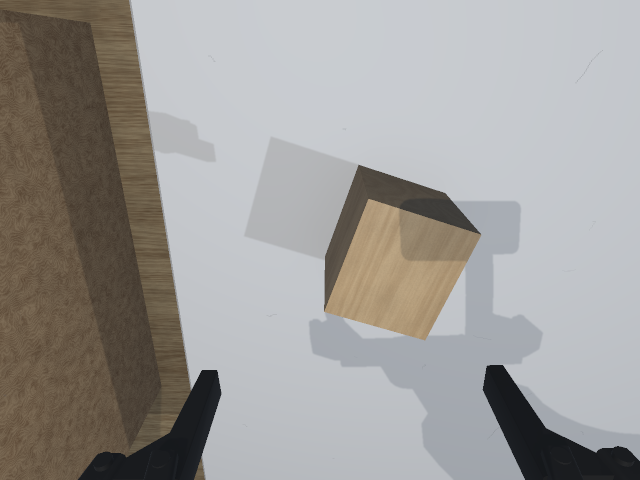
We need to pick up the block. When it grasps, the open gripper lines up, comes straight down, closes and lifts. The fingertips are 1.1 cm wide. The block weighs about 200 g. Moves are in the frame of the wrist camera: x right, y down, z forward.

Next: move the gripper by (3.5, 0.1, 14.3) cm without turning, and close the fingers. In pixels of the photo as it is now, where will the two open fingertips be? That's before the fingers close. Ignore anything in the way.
(321, 311) and (451, 308)

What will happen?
It slips out as the fingers close.

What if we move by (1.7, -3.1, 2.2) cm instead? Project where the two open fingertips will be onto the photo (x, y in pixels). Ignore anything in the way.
(275, 284) and (505, 279)

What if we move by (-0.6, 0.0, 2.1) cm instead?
(216, 363) and (446, 359)

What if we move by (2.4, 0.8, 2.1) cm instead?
(293, 385) and (524, 381)

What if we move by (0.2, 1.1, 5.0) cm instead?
(250, 368) and (444, 365)

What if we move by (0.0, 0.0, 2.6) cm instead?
(235, 360) and (458, 356)

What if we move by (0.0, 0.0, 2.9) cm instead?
(236, 357) and (455, 353)

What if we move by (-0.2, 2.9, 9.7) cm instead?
(256, 373) and (412, 370)
